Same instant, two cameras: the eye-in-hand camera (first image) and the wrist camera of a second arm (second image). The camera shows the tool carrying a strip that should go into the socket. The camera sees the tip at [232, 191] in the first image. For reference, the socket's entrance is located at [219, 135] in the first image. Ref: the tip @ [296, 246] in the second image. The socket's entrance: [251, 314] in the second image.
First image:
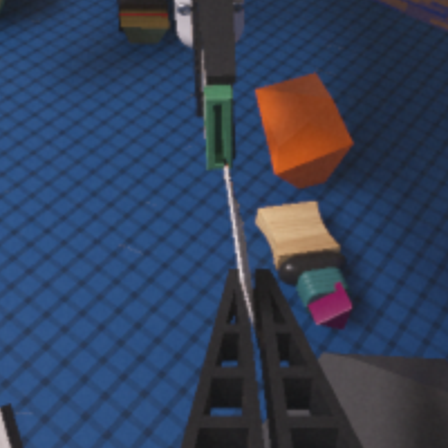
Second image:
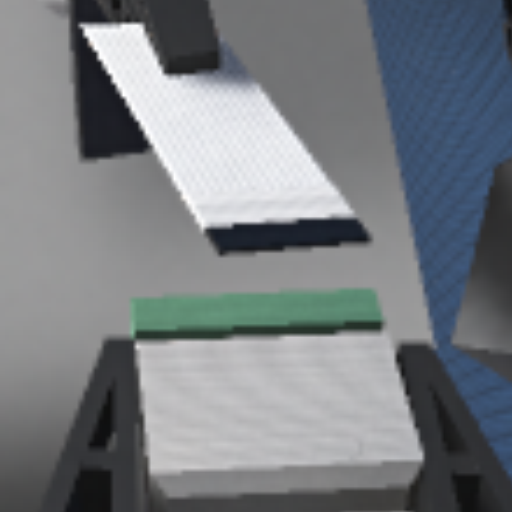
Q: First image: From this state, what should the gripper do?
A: Swing the strip's rear end 16° further from the camera, pivoting on its tip. Roll it 11° clockwise, as seen from its rear end. Shift the strip 2.2 mm to the left and 7.1 mm nearer to the camera. Then push it straight in.
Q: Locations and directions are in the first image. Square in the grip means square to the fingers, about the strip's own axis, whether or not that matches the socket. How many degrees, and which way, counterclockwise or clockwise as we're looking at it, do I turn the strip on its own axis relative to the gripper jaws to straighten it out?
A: 14 degrees clockwise
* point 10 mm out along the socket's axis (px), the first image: [221, 163]
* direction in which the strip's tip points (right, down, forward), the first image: [0.01, -0.40, 0.92]
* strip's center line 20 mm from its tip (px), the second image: [226, 141]
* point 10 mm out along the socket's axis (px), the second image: [238, 248]
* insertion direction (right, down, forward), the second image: [0.06, 0.54, -0.84]
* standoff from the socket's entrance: 12.7 mm
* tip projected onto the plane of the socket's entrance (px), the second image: [316, 329]
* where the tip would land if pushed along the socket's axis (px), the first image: [229, 155]
